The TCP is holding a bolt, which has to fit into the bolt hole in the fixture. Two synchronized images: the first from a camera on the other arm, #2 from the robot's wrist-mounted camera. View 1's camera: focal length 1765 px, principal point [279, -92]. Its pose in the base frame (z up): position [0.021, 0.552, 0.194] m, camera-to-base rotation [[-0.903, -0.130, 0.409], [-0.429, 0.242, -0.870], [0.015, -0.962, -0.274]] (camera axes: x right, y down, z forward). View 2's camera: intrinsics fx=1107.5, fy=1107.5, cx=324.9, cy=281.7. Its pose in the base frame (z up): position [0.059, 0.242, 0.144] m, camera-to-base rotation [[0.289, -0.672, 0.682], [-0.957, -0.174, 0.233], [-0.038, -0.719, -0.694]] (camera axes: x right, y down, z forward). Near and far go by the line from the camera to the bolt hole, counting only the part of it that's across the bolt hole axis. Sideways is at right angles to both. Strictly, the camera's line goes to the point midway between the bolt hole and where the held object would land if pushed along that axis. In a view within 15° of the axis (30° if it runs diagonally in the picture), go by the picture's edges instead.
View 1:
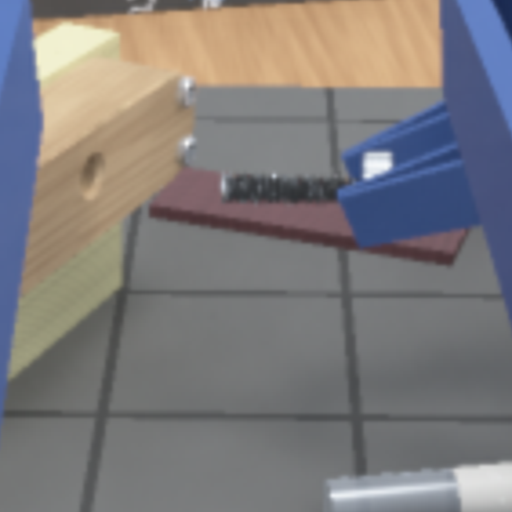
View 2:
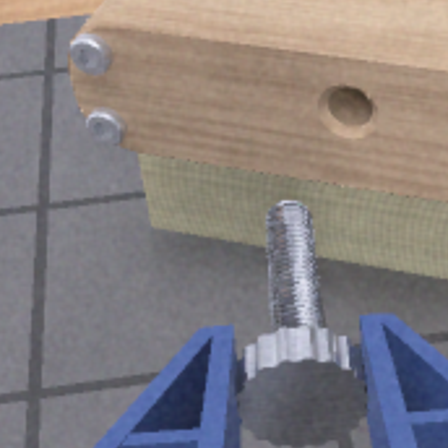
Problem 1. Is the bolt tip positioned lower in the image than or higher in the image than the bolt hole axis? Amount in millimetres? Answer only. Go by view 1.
Higher, 3.0 mm
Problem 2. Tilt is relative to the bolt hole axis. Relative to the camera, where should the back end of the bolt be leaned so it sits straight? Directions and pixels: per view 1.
Toward the camera
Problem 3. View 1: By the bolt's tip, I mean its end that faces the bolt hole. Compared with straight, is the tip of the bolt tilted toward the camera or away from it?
The tip is tilted 18° toward the camera.
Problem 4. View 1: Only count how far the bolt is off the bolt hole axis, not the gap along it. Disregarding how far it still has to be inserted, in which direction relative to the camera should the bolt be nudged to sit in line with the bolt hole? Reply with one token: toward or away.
away
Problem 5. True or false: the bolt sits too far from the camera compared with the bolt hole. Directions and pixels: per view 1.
False
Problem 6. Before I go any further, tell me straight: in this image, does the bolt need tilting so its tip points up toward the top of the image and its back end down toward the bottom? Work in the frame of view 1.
Yes
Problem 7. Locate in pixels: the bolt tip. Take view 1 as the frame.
[222, 188]
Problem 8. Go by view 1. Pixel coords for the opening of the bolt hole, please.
[93, 175]
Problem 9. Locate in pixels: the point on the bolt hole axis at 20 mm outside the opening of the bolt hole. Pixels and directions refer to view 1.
[183, 196]
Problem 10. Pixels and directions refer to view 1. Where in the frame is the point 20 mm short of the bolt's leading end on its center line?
[329, 190]
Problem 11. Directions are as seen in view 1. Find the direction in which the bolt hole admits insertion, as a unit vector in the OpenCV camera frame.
[-0.90, -0.13, 0.41]
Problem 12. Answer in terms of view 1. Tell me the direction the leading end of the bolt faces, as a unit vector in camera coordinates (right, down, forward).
[-1.00, -0.01, 0.08]
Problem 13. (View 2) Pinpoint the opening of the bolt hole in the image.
[347, 112]
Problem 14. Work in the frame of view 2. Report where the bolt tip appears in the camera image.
[289, 217]
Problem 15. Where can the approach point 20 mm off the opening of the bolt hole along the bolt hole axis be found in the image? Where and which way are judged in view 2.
[306, 197]
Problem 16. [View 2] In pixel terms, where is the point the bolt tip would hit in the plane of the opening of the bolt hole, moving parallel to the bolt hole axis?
[349, 94]
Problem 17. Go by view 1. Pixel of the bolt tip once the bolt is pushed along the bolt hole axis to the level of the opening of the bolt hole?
[93, 159]
